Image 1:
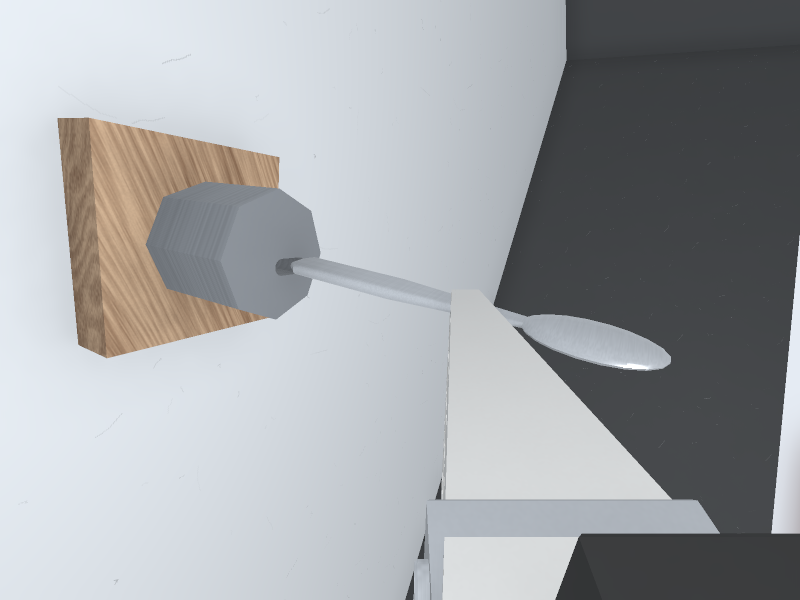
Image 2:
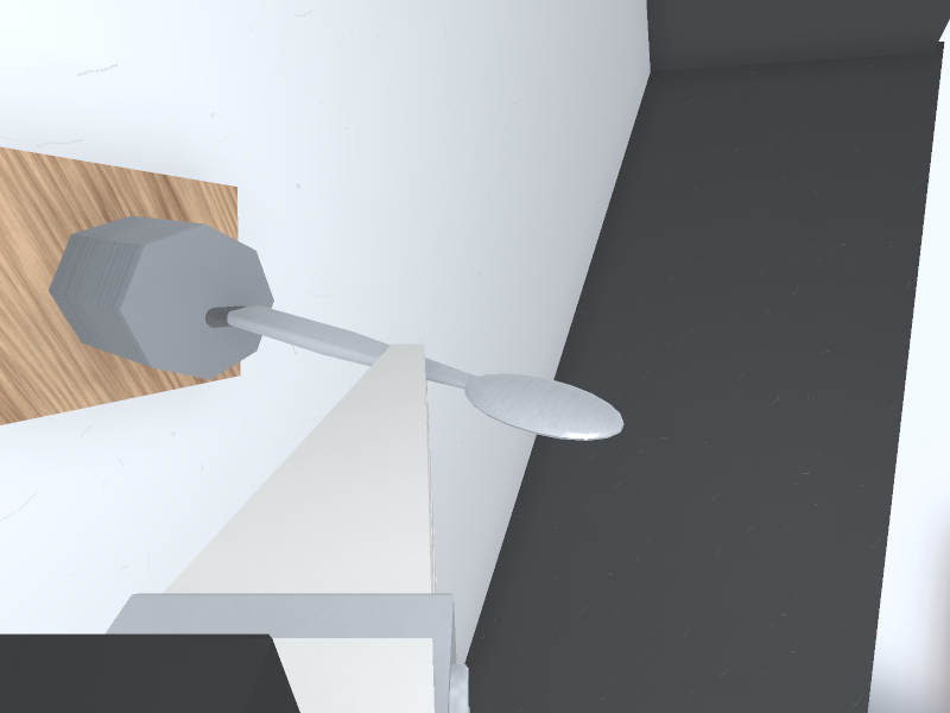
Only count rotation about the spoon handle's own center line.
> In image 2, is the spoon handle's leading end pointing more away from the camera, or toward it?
away
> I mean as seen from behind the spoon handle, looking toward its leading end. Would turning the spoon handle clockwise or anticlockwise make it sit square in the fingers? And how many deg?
anticlockwise, 8°
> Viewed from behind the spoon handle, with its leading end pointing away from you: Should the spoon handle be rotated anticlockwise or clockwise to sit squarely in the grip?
anticlockwise
